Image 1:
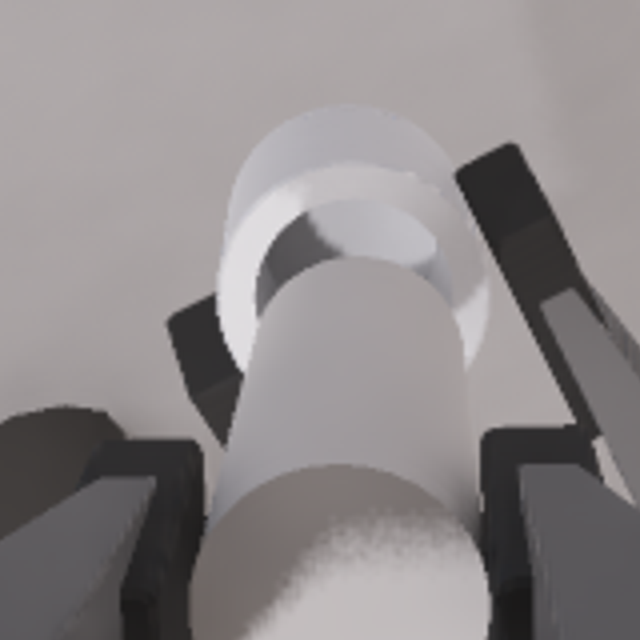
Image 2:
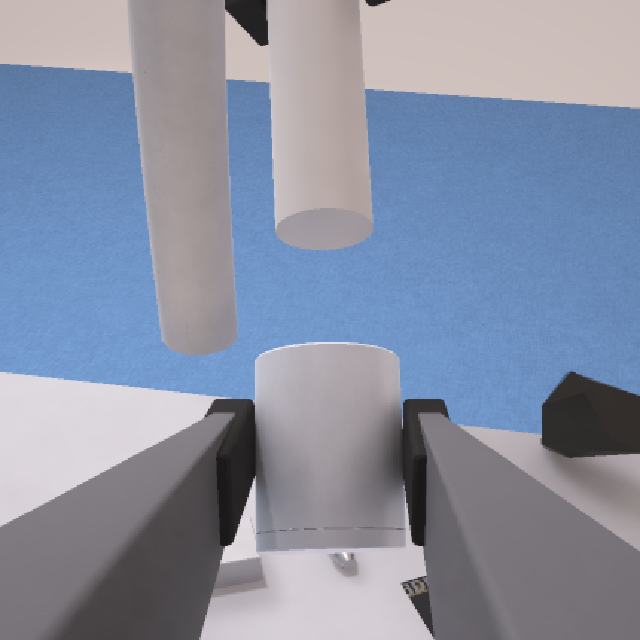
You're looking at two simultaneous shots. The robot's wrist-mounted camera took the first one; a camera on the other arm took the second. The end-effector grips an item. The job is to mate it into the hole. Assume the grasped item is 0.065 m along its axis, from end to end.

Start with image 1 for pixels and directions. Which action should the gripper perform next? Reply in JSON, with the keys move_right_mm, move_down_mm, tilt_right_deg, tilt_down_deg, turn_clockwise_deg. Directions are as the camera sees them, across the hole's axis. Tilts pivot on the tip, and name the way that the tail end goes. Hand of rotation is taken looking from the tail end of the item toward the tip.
{"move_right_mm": 0.1, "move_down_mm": 0.5, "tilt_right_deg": 2, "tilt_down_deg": 1, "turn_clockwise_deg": 0}
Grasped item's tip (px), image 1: (358, 361)
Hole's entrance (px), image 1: (354, 297)
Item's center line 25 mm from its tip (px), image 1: (352, 437)
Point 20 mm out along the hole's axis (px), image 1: (358, 349)
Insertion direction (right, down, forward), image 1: [-0.02, -0.32, 0.95]
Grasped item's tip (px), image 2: (324, 230)
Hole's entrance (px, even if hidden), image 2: (327, 360)
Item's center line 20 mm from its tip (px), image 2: (319, 135)
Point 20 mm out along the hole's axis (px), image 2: (324, 258)
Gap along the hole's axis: 25.8 mm
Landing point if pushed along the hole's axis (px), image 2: (327, 361)
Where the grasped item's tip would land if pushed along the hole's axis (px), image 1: (352, 293)
